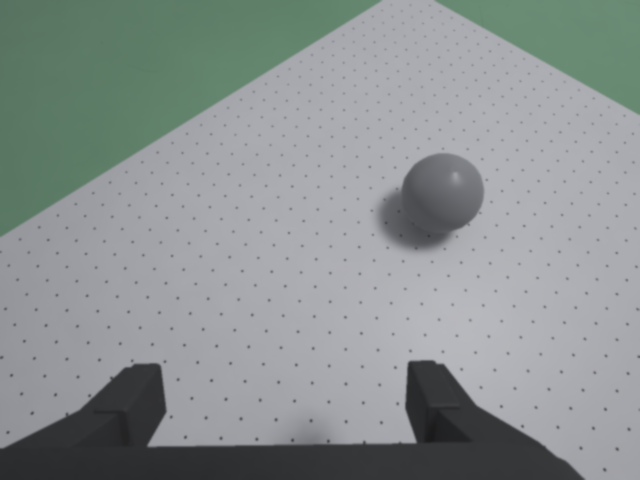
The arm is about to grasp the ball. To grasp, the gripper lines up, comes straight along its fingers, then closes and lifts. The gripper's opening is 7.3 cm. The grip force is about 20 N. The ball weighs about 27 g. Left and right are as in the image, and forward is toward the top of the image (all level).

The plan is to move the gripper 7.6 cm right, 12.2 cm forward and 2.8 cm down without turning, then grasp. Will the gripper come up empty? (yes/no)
yes

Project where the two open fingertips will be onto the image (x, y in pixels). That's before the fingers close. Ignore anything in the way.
[376, 140] and [515, 139]
